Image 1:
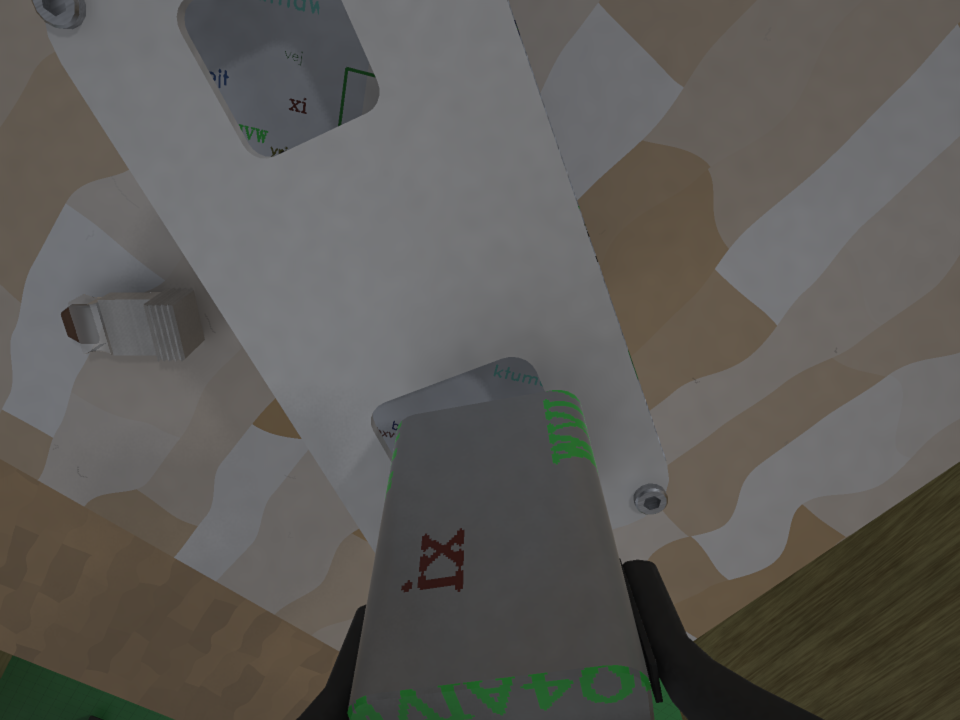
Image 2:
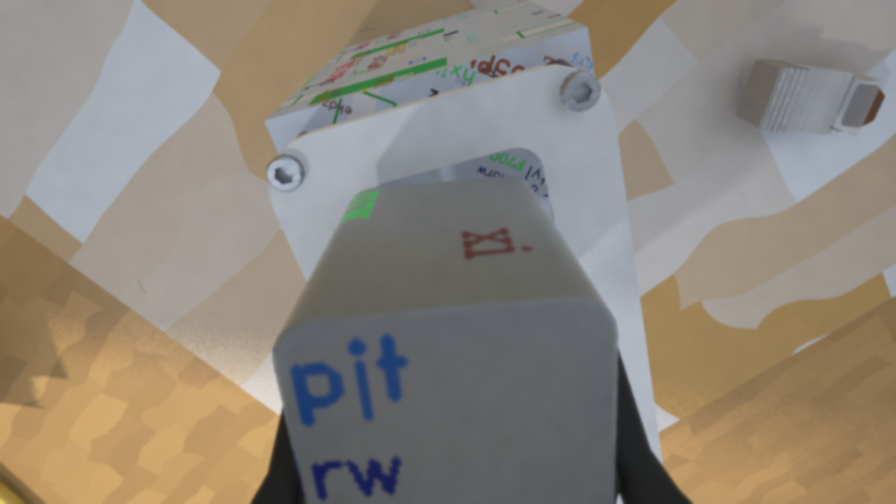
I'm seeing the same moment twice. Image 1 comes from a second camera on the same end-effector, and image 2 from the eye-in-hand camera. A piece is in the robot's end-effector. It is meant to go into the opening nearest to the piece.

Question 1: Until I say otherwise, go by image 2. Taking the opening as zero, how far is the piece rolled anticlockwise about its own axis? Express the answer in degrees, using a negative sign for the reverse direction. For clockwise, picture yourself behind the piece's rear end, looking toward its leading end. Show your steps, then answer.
Across its leading end, its midline runs from (361, 276) to (533, 260)
Matched to the opening, that would run from (364, 290) to (531, 246)
So it's rolled about 11° clockwise
Answer: -11
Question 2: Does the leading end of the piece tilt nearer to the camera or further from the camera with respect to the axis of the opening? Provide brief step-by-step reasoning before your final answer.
If it were straight, the piece would be seen about 29° from end-on
It's seen about 23° from end-on
Its rear end leans 29 - 23 = 6° nearer to the camera, so its leading end points further from the camera
Answer: Further
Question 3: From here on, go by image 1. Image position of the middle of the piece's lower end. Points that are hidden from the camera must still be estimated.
(501, 470)
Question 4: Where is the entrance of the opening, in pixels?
(477, 451)
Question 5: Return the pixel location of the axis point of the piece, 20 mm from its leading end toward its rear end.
(505, 555)
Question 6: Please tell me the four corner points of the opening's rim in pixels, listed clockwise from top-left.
(361, 410), (527, 349), (585, 488), (434, 537)
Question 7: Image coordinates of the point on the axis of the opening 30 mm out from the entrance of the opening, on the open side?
(475, 558)
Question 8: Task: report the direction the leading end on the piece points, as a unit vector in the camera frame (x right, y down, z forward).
[0.00, -0.53, 0.85]
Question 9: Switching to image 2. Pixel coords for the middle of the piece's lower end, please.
(447, 268)
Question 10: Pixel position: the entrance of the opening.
(470, 245)
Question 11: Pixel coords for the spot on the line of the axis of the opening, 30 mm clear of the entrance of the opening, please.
(479, 334)
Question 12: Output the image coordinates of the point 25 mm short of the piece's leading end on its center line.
(450, 333)
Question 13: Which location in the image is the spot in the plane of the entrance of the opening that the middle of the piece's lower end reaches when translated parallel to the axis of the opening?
(446, 248)
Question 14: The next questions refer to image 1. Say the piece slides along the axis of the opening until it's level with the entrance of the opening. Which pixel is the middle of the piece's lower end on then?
(499, 446)
